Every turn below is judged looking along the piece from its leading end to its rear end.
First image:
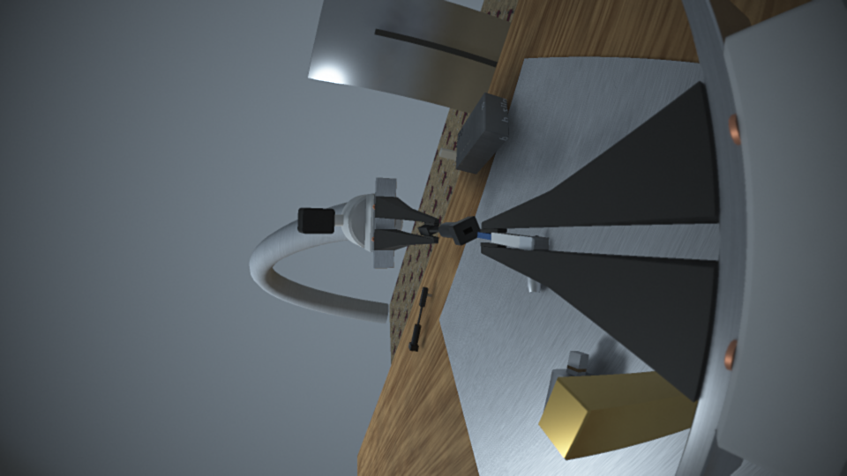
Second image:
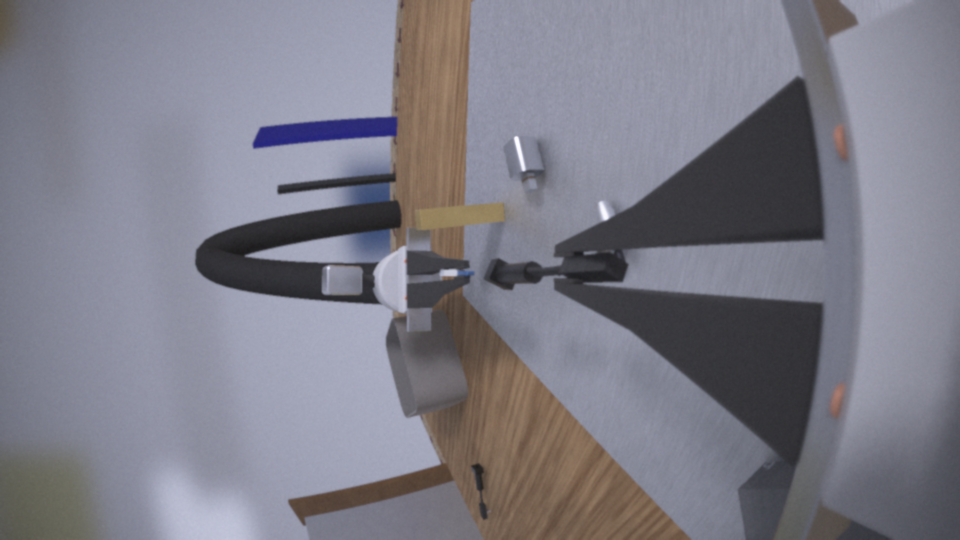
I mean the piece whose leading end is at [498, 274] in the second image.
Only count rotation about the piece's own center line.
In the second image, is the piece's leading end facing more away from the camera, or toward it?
Away

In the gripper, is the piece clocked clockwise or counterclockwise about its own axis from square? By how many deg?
25 deg counterclockwise
